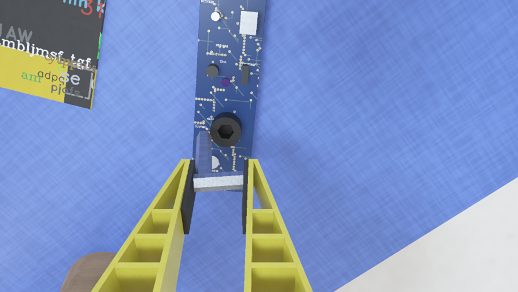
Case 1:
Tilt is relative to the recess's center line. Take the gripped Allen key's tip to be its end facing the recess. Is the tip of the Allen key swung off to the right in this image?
No.
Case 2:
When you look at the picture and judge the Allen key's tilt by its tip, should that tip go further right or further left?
The tip should go further right.
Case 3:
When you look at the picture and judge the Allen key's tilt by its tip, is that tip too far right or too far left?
The tip is too far left.
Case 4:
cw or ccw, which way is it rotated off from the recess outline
ccw
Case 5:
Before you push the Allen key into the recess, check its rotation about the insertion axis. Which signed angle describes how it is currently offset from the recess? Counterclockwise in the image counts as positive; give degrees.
+7°
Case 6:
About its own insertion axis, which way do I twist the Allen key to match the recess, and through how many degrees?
Clockwise, through 7 degrees.
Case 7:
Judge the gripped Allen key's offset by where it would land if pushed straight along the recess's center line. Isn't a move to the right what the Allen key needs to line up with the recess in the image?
Yes
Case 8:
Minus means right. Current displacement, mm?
8.0 mm
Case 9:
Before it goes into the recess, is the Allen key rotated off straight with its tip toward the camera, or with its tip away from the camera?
It's rotated with its tip toward the camera.
